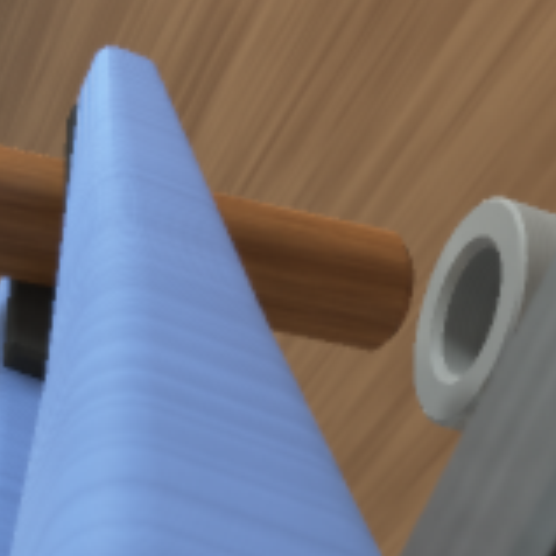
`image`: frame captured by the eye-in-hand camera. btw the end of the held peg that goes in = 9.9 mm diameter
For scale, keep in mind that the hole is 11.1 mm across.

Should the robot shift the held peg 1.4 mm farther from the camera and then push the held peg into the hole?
No. Tilt the held peg's back end 5 degrees up in the image and 4 degrees farther from the camera, pivoting on its leading end. Then make that move, and guide it straight in.
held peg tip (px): (392, 293)
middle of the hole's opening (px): (464, 308)
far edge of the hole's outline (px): (440, 301)
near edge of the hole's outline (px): (490, 316)
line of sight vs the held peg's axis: 66 degrees
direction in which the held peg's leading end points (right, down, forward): [0.95, 0.21, 0.23]
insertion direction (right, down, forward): [0.94, 0.30, 0.16]
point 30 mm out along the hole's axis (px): (123, 204)
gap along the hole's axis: 6.9 mm
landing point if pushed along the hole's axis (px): (469, 316)
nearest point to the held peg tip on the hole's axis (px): (388, 285)
